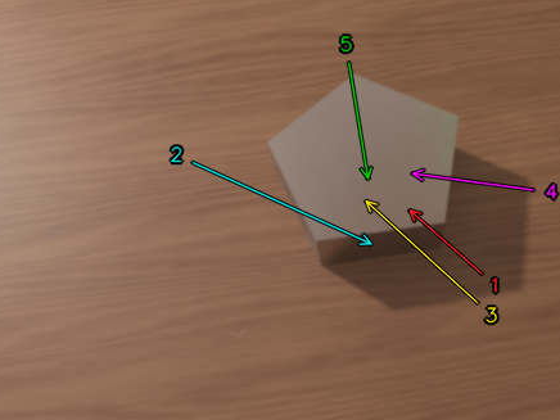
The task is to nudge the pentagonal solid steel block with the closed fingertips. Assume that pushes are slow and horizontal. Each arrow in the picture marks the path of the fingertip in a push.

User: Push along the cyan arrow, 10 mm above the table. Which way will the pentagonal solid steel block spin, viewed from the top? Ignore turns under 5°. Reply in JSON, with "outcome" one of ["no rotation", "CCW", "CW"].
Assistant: {"outcome": "CCW"}
